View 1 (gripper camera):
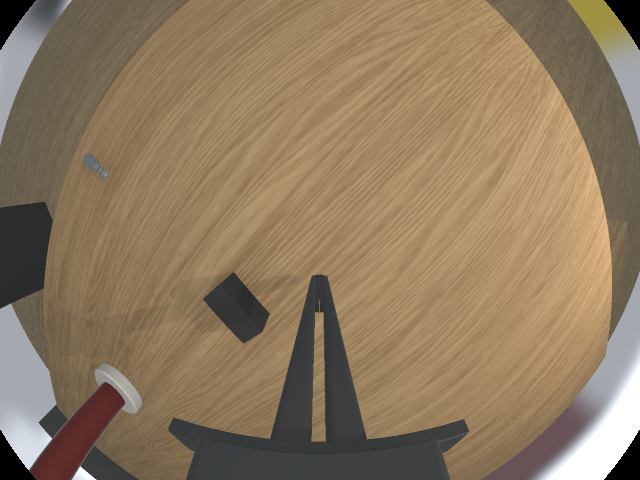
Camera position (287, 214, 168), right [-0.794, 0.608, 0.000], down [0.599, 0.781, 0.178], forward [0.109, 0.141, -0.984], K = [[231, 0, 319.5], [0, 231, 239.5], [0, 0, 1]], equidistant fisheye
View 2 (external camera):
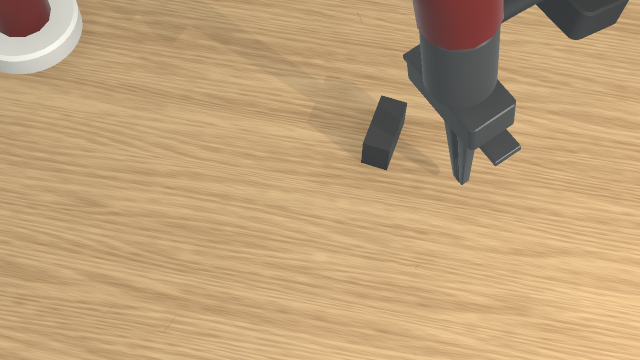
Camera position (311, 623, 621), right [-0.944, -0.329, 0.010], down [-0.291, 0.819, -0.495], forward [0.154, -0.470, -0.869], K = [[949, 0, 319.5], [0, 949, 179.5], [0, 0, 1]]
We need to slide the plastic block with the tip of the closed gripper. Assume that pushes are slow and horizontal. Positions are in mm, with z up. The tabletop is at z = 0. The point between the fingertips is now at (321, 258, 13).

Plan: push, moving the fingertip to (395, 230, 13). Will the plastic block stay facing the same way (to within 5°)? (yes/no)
no

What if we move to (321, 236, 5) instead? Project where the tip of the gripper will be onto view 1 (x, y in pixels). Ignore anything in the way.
(301, 252)

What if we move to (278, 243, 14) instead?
(357, 224)
